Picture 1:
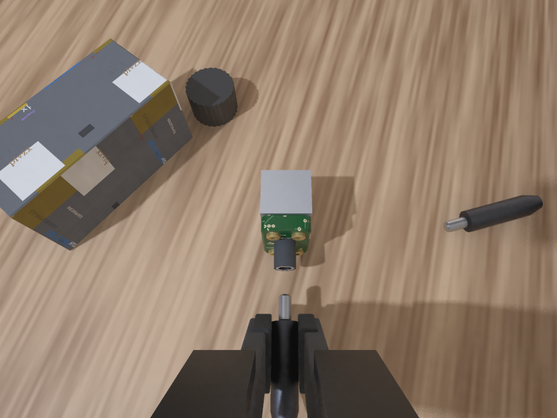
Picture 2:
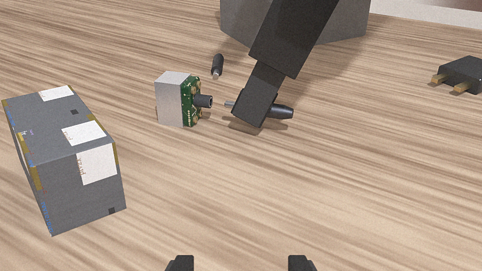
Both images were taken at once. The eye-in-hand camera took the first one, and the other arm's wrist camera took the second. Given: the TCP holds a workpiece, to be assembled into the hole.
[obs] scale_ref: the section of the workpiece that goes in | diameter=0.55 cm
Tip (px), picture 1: [285, 294]
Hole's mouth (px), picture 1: [284, 268]
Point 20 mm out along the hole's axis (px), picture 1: [285, 315]
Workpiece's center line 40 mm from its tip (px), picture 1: [284, 400]
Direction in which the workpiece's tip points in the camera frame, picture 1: [0.00, -0.92, 0.39]
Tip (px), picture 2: [225, 103]
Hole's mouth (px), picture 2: [210, 102]
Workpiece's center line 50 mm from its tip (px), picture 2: [291, 113]
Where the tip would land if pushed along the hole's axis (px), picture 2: [210, 101]
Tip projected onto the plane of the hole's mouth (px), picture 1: [285, 268]
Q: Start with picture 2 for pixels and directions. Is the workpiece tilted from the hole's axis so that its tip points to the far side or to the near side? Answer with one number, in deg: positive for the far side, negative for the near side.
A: 0.1
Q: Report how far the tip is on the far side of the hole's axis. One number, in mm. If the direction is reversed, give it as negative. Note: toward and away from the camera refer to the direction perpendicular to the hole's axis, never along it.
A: 0
